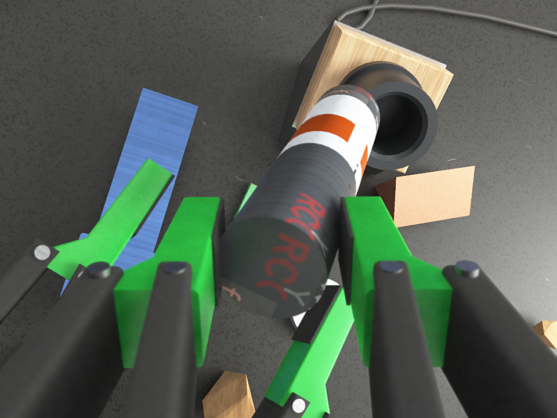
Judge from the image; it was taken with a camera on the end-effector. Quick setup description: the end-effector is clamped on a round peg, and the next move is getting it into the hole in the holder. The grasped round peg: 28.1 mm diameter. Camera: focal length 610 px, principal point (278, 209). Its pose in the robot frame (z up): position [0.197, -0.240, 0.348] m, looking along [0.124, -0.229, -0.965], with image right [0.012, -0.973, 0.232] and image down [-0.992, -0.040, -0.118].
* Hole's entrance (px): (392, 127)
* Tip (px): (346, 117)
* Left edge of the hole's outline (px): (361, 127)
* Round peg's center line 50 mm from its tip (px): (326, 157)
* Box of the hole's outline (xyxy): [361, 96, 423, 156]
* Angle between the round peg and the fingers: 14 degrees
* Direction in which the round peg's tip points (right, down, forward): [0.24, -0.42, 0.88]
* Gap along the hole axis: 14.3 mm
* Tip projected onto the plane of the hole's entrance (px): (342, 108)
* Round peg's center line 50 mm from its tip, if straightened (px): (367, 157)
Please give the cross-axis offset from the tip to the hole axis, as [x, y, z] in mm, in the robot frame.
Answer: [-6.8, -24.1, 0.0]
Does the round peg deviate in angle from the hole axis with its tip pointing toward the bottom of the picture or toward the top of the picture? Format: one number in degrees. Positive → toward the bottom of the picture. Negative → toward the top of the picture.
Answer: -1
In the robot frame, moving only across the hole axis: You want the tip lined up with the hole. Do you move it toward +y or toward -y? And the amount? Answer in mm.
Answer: -y, 24.1 mm
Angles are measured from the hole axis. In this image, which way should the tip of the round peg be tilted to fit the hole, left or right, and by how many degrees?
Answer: Left, 17 degrees
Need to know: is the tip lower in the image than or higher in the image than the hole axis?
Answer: Higher
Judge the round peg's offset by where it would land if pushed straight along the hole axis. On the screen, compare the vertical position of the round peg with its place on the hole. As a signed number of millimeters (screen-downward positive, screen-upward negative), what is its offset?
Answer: -9.0 mm
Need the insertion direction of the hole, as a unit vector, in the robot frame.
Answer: [0.53, -0.15, -0.84]
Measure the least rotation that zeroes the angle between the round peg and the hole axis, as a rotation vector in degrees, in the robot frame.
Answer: [14, 3, 8]
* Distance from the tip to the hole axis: 25.0 mm
